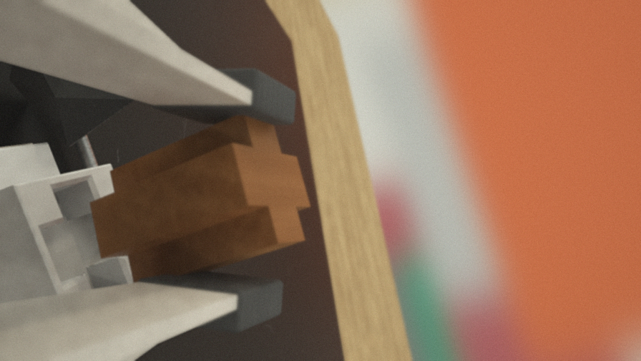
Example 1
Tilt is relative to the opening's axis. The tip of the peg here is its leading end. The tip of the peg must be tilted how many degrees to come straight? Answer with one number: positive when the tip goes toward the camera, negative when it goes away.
+7°
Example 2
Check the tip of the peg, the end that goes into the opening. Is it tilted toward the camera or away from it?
Away from it
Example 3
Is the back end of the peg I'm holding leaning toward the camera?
Yes.
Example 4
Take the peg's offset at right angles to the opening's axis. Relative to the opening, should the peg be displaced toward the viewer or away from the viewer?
Toward the viewer
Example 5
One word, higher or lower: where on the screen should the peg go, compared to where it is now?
higher
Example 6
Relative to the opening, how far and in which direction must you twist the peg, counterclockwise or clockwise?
Twist it 15° counterclockwise.
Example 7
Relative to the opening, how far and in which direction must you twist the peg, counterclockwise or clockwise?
Twist it 15° counterclockwise.
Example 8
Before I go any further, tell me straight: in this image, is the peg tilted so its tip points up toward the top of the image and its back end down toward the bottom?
No
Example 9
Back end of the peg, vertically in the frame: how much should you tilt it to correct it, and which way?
2°, down
